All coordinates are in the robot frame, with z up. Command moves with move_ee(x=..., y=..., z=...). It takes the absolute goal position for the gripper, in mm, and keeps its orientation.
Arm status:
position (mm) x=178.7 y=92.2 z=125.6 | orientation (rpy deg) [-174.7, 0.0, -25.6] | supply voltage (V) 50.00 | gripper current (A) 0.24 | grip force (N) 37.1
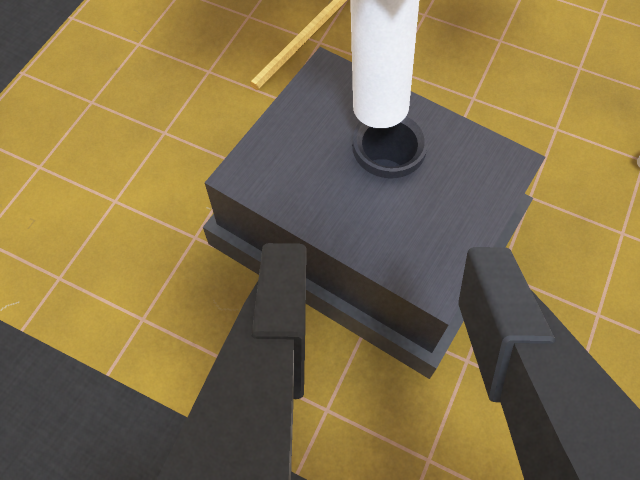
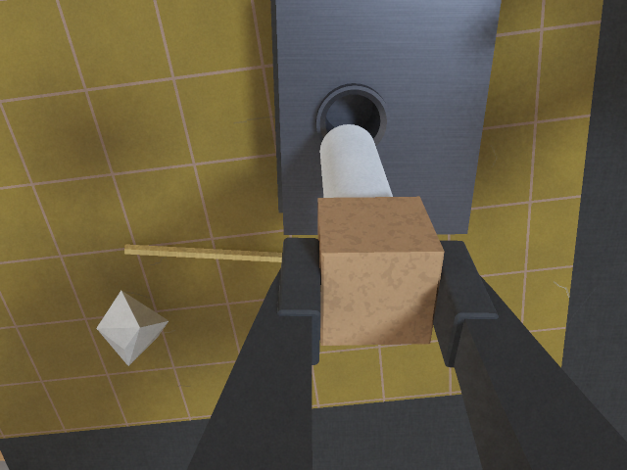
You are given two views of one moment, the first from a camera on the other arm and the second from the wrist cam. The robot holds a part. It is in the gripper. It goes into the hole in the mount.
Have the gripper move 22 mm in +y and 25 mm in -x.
move_ee(x=153.7, y=114.2, z=125.6)
